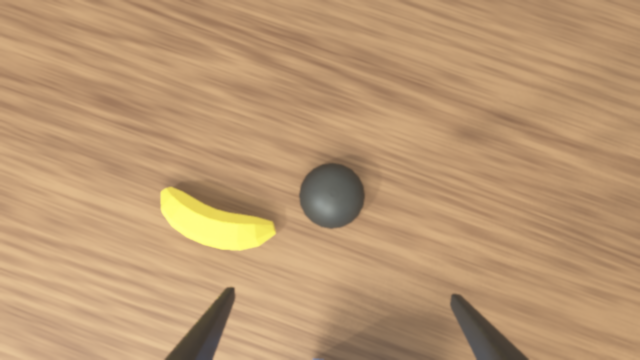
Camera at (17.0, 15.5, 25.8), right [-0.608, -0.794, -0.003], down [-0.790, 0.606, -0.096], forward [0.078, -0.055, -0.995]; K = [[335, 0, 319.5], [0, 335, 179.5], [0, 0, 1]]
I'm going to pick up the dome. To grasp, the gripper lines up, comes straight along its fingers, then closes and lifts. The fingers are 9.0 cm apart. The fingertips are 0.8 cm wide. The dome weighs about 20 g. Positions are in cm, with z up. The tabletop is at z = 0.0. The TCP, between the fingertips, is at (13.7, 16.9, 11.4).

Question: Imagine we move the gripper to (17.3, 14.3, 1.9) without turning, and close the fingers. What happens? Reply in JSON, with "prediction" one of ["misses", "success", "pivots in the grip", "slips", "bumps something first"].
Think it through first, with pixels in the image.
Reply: Open fingertips: (268, 197) and (394, 201)
Their height above the table: 1.9 cm
Way in: clear.
The fingers overlap it by 0.7 cm from their tips.
They meet a corner or a slope.
That's too steep for friction to hold.
Answer: {"prediction": "slips"}
